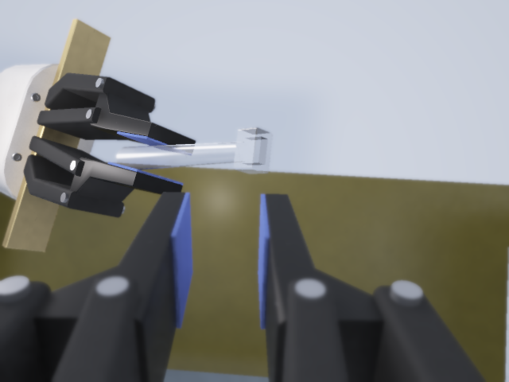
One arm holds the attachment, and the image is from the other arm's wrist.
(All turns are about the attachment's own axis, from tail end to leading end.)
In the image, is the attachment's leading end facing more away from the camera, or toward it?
Toward
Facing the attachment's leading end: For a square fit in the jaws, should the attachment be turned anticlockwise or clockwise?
Clockwise
